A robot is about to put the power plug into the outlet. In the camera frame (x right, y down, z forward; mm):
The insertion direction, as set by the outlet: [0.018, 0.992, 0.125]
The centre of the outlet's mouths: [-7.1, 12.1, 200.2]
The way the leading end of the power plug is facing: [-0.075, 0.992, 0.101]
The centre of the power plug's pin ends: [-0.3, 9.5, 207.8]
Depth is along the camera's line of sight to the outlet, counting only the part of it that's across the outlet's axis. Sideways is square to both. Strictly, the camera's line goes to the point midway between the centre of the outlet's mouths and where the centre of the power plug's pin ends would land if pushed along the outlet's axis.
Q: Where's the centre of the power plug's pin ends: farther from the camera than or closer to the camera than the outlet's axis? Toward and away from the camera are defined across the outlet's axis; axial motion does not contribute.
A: farther
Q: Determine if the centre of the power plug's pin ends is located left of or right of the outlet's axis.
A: right
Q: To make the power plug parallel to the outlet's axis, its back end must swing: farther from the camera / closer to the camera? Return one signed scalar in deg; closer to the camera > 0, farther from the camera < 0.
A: 1
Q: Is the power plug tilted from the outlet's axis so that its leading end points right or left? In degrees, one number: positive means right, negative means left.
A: -5
